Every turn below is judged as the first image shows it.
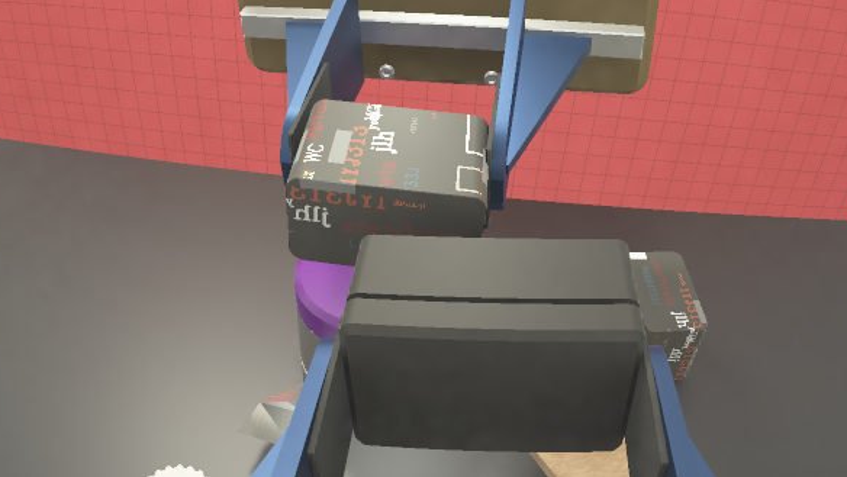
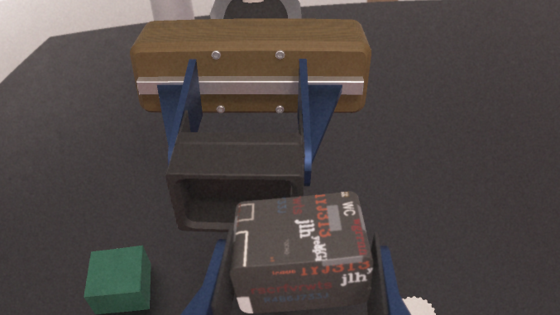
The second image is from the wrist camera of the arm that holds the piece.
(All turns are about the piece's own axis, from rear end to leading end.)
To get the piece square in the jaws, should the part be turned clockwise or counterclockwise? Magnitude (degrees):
6° counterclockwise

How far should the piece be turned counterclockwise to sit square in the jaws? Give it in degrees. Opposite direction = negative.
6
